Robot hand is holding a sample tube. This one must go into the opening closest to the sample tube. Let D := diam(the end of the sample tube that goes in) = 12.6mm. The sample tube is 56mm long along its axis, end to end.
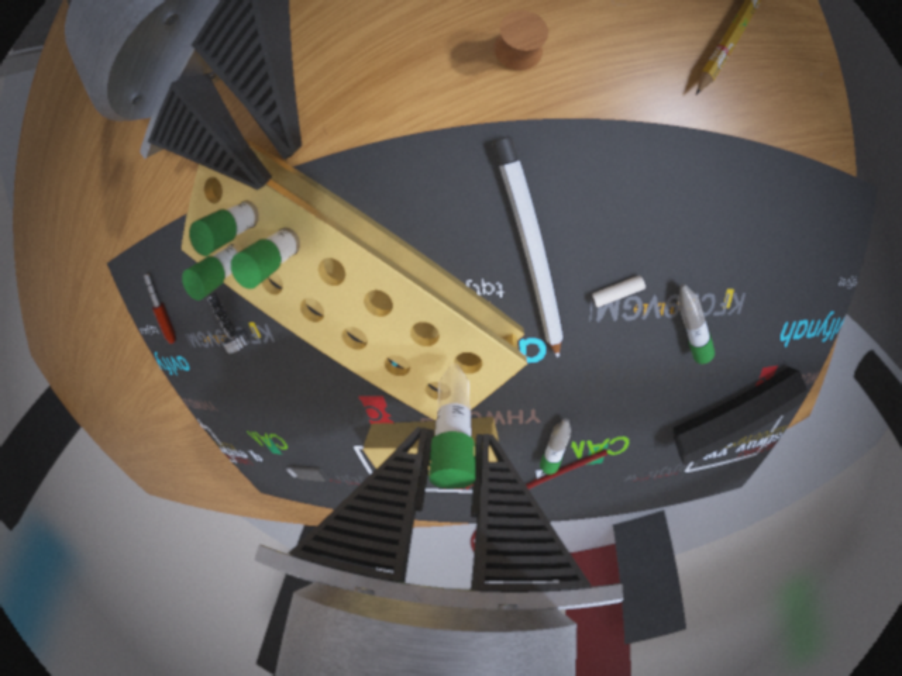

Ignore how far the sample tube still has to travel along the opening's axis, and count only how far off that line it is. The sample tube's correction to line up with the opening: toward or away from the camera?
Away

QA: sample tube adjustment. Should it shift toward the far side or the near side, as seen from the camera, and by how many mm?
Far side, 4.6 mm

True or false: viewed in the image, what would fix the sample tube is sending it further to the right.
True

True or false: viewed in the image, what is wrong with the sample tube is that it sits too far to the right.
False

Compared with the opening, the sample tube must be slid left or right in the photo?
Right

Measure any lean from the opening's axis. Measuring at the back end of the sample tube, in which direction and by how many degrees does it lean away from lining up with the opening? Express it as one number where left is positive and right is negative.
-6°

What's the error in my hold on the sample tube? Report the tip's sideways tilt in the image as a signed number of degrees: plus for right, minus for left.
-6°

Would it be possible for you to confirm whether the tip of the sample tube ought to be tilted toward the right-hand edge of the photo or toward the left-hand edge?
It ought to be tilted toward the right-hand edge.

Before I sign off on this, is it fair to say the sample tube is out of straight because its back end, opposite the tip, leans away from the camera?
Yes
